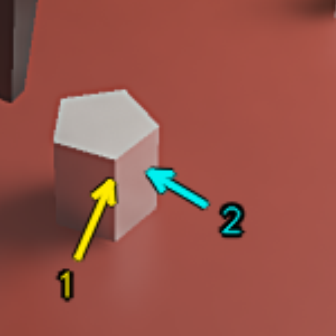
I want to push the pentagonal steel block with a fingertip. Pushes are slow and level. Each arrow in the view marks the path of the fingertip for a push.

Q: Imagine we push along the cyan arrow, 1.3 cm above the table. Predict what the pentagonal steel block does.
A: It slides, and turns counterclockwise by about 20° (seen from above).
